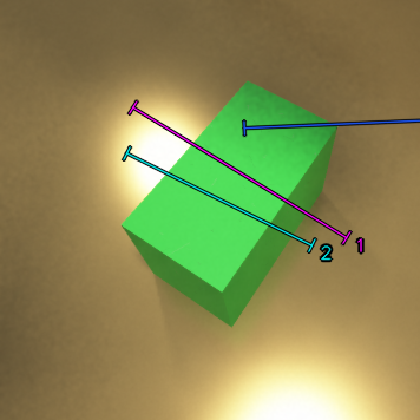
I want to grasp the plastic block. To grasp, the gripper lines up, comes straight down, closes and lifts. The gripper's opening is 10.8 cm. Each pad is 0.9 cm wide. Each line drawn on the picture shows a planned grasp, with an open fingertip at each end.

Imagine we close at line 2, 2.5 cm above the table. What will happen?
It's held firmly, and lifts cleanly.
